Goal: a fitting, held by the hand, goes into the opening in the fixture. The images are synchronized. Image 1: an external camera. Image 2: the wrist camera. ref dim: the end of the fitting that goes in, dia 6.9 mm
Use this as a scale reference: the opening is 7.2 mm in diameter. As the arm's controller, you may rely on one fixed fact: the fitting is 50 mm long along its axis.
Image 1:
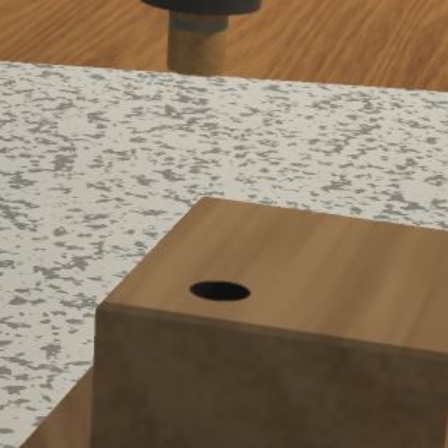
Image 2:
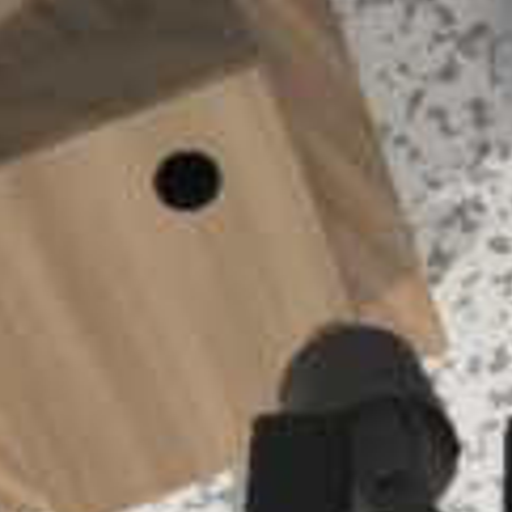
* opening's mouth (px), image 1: (220, 291)
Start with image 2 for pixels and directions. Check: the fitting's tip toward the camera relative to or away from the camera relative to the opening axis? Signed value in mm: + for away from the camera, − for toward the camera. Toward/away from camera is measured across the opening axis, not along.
12
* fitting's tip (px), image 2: (333, 348)
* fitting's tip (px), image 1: (195, 69)
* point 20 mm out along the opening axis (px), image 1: (231, 123)
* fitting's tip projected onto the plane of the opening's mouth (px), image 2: (288, 245)
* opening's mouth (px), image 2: (187, 181)
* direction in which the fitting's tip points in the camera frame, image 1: [-0.09, 0.89, 0.44]
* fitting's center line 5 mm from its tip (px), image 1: (198, 26)
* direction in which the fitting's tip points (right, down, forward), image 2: [-0.26, -0.51, 0.82]
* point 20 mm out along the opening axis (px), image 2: (218, 268)
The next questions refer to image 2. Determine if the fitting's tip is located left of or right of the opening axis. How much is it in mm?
7 mm right
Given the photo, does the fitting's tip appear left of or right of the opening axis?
right
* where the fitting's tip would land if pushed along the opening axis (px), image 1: (185, 253)
